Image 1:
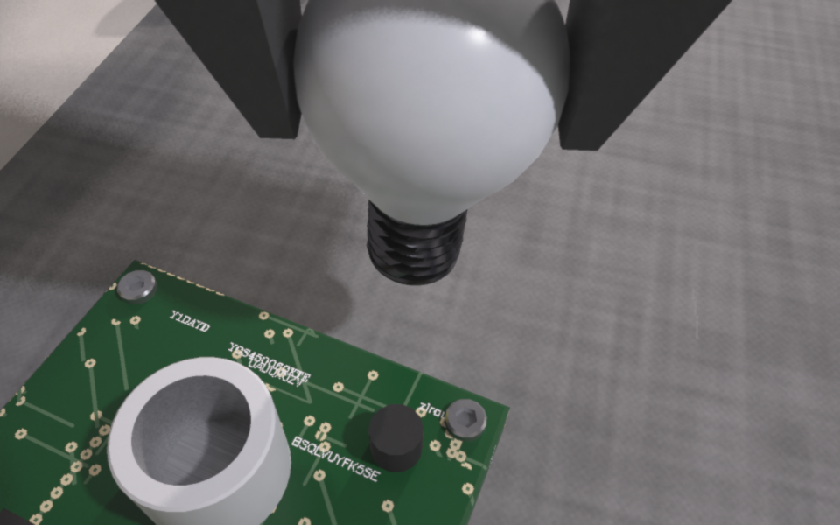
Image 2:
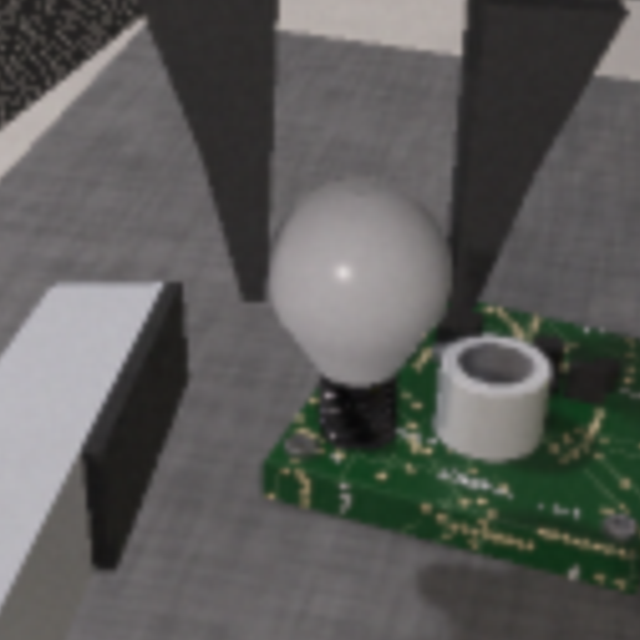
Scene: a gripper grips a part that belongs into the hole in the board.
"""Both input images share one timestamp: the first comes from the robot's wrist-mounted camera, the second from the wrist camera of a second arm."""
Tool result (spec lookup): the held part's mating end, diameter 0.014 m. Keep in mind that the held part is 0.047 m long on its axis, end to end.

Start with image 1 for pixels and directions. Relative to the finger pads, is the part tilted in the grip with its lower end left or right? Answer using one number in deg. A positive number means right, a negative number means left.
-3
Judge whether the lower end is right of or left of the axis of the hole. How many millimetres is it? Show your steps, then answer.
Lower end at (413,250), hole at (191,427)
Gap along the axis ≈ 3.1 mm
Pushed straight in, it lands at (413,263)
Its miss has a component of 248.5 px right
Scale that way ≈ 7.27 px/mm
Offset = 248.5 / 7.27 = 34.2 mm
Answer: right, 34.2 mm
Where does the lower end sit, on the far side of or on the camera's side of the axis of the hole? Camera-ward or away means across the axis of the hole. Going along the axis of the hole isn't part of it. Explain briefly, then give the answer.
Image 1: lower end at (413,250), hole at (191,427)
Image 2: lower end at (358,430), hole at (496,363)
Let g be the gap along the axis, d the offset away from image 1's camera, and s the offset to the right in image 1
s ≈ 34.2 mm
In image 1 it looks 4.7 mm out along the axis: 0.48 g + 0.81 d - 0.34 s = 4.7
In image 2 it looks -14.3 mm out along the axis: 0.85 g - 0.47 d - 0.24 s = -14.3
Solving: g = 3.0 mm, d = 18.4 mm
Answer: far side
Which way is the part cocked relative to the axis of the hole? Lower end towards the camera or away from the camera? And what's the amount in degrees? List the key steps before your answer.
If it were straight, the part would be seen about 39° from end-on
It's seen about 39° from end-on
Its top leans 39 - 39 = 0°
Answer: 0 degrees
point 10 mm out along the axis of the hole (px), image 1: (169,391)
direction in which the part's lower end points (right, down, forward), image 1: [-0.08, 0.60, 0.79]
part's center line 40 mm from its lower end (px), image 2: (360,226)
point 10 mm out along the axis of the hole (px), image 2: (501,319)
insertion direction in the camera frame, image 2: [-0.09, 0.86, 0.50]
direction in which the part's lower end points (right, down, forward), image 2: [-0.03, 0.86, 0.50]
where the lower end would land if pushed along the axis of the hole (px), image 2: (357,445)
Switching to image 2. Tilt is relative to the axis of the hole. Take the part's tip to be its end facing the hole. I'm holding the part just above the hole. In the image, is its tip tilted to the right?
Yes
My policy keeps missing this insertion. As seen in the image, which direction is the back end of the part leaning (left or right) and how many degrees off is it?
Left, 3 degrees
